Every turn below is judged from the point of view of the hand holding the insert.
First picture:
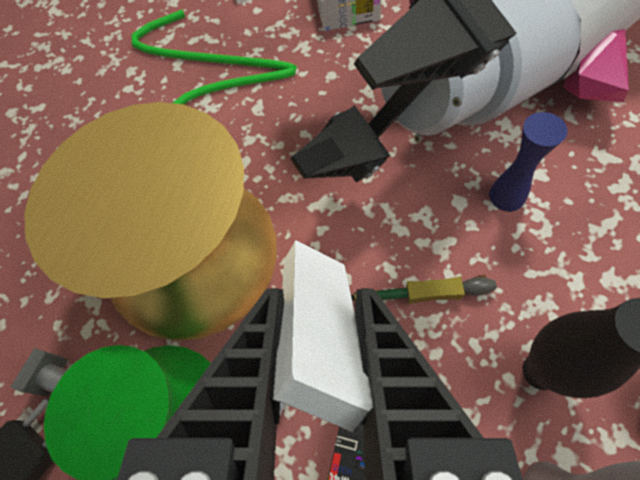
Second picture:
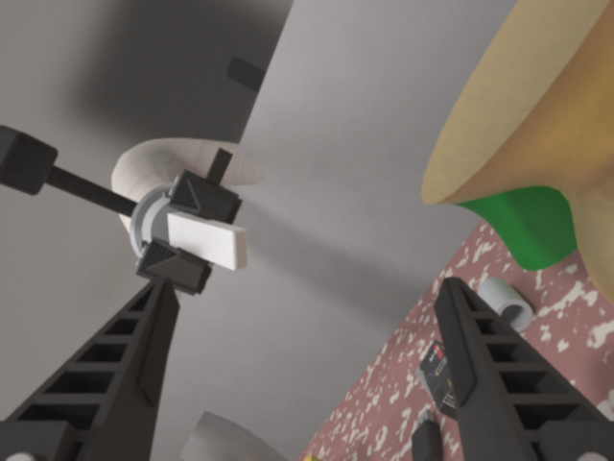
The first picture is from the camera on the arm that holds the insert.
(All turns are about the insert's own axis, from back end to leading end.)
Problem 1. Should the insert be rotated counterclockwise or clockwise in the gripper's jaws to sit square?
Counterclockwise

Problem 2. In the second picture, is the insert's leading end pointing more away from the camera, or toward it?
Toward
